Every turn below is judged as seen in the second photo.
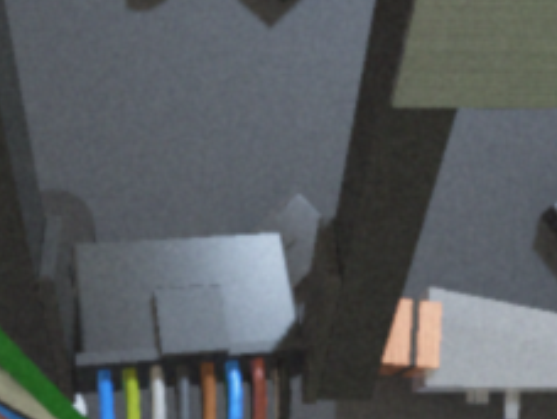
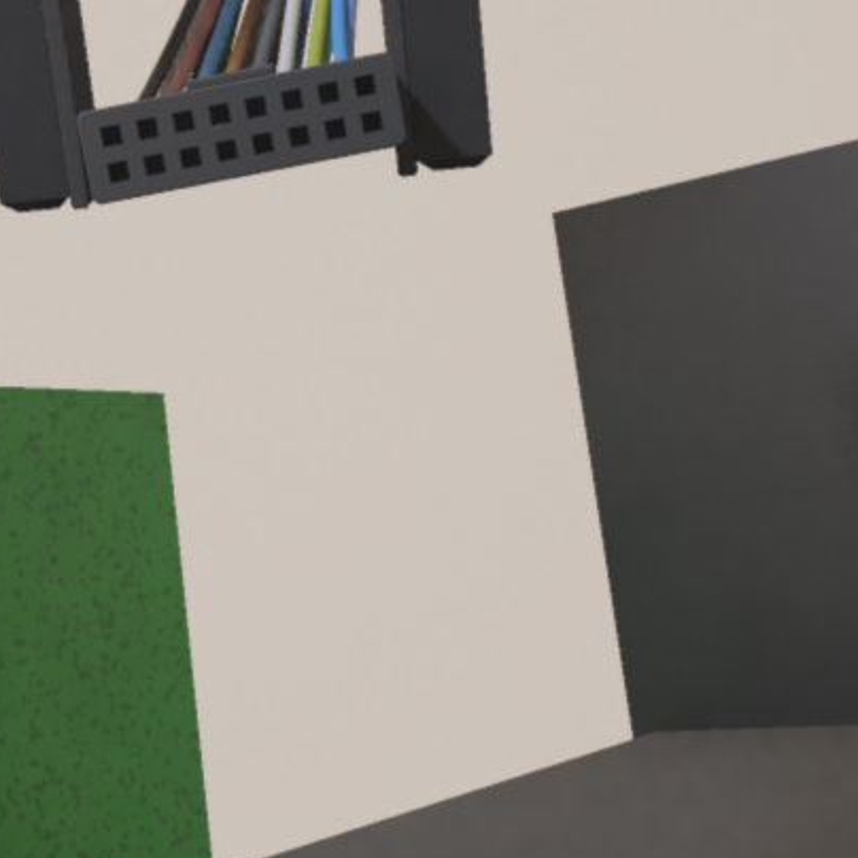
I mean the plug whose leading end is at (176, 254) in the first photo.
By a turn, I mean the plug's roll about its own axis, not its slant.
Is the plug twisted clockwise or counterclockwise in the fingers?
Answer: counterclockwise
